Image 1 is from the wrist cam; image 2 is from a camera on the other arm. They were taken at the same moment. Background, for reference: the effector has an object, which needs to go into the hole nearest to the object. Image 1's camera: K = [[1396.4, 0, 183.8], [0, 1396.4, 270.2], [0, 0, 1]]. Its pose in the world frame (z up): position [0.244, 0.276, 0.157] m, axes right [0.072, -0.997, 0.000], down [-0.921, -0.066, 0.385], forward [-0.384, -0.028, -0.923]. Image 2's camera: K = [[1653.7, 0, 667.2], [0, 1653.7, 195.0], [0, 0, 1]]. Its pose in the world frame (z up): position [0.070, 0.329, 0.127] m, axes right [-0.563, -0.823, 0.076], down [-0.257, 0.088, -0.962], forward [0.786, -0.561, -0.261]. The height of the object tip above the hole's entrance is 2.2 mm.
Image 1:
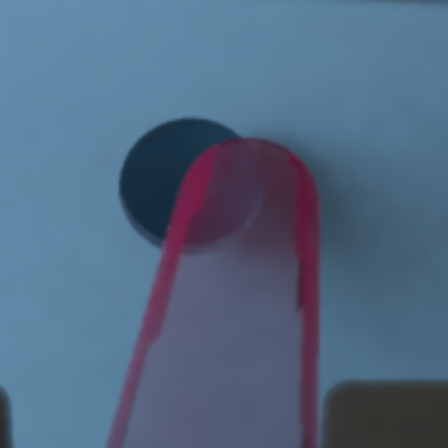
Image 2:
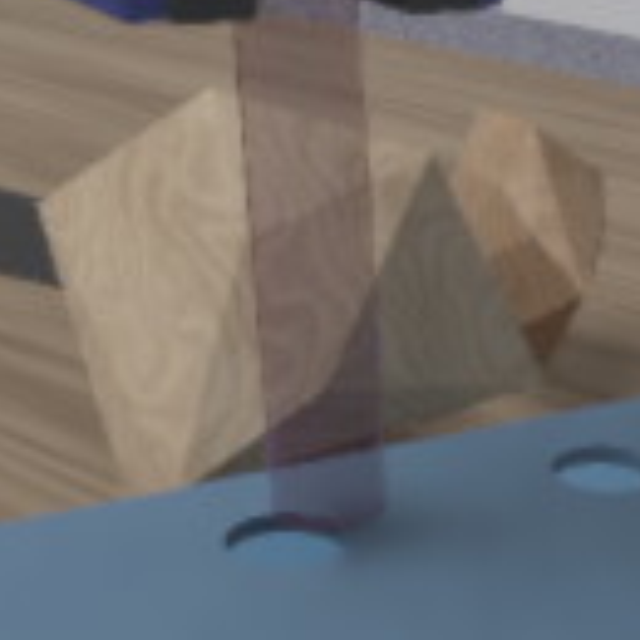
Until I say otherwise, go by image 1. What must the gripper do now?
Tilt the object's tail end 5 deg right, pivoting on its tip. Shift the object 5 mm left and 1 mm closer to the camera. Then push it straight in.
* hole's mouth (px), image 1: (191, 187)
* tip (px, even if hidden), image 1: (249, 201)
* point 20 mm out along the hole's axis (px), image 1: (192, 286)
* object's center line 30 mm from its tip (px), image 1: (225, 371)
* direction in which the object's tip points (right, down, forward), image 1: [0.09, -0.38, 0.92]
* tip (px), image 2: (330, 509)
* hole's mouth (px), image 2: (285, 539)
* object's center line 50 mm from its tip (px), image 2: (295, 4)
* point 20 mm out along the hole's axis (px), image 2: (288, 344)
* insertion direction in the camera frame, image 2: [-0.08, 0.96, 0.26]
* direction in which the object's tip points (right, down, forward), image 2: [0.00, 0.95, 0.31]
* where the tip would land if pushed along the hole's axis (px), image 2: (330, 530)
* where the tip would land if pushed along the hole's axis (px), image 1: (248, 192)
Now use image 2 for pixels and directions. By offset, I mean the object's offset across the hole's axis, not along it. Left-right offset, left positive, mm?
-4 mm
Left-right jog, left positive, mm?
4 mm
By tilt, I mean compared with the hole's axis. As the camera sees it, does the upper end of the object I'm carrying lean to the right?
No
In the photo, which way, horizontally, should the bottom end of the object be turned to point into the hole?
Left
